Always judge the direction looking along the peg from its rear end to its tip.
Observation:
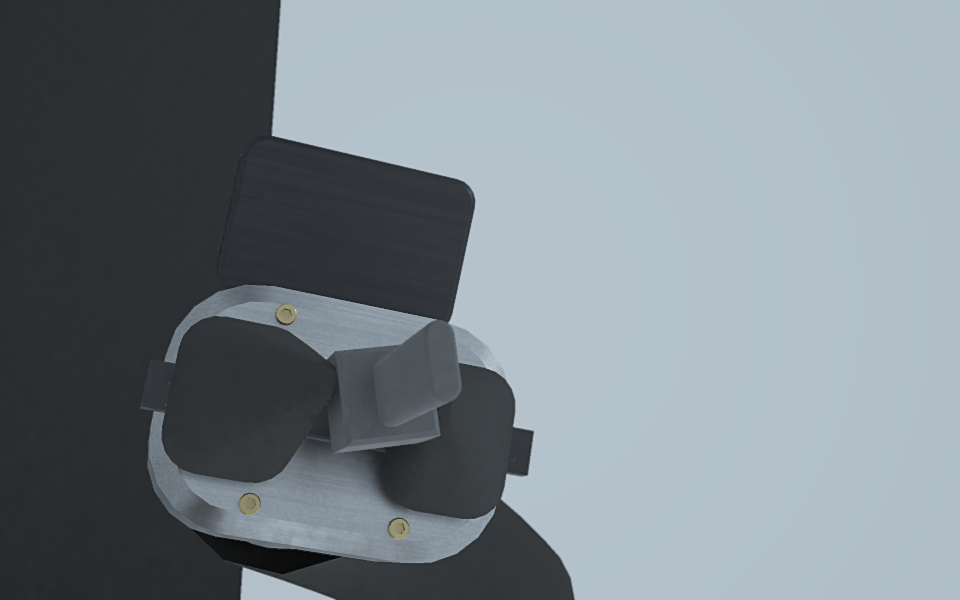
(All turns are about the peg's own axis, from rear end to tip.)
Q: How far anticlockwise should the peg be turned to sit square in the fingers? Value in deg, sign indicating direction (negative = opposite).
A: 17
